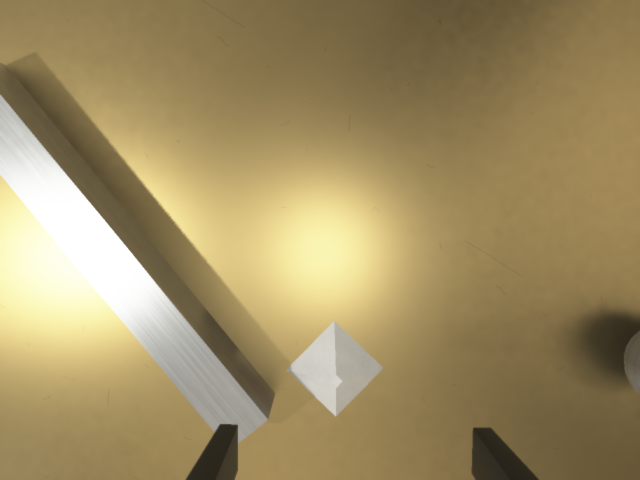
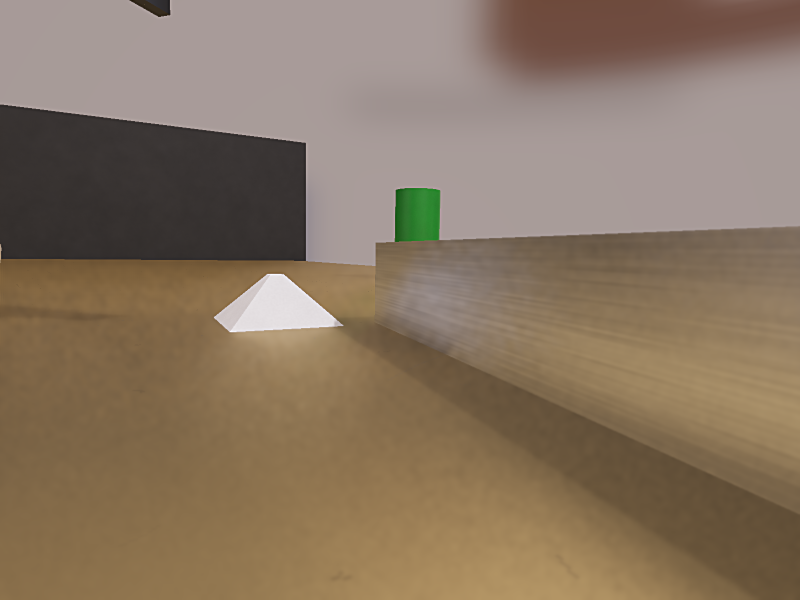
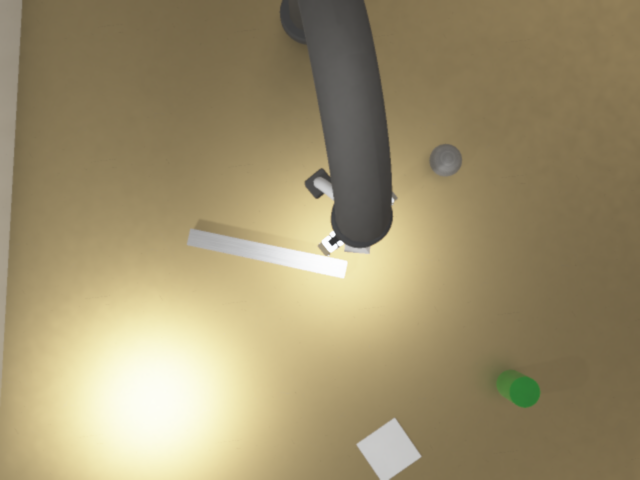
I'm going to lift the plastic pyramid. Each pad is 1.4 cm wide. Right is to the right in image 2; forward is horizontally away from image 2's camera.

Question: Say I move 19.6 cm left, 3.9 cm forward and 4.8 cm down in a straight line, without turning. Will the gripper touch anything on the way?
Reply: No.
